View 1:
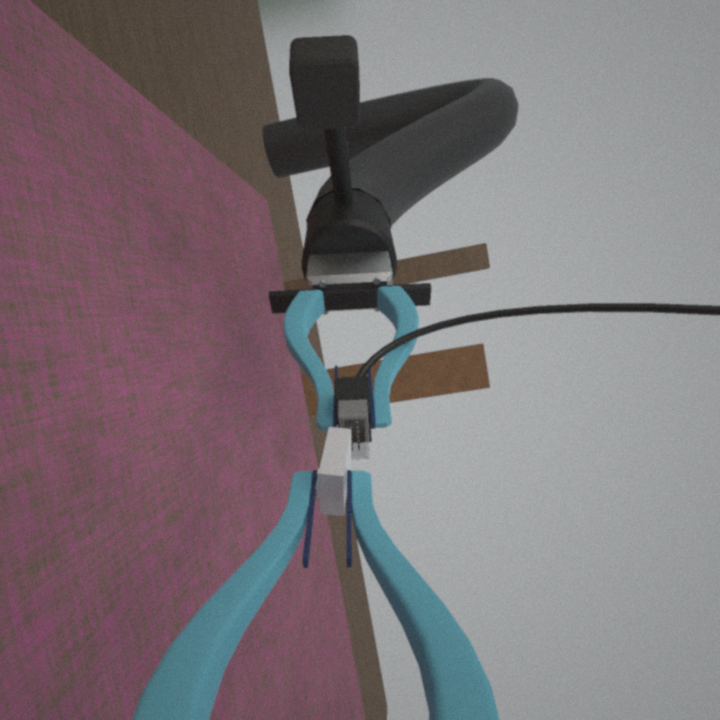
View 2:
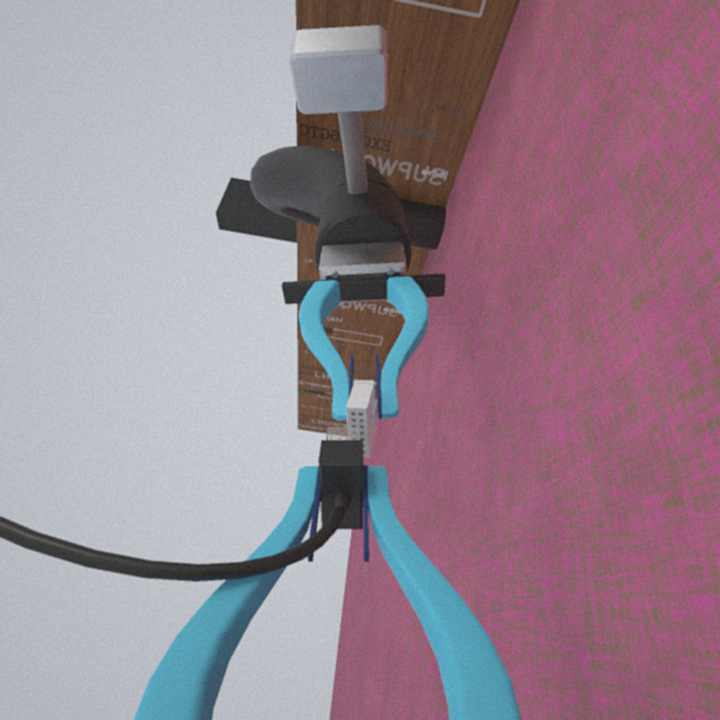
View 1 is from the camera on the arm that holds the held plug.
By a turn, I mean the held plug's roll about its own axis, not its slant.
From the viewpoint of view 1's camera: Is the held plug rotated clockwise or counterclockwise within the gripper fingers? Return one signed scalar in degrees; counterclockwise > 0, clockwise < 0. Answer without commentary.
0
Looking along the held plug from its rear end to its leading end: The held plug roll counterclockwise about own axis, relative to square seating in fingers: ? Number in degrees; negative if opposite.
0
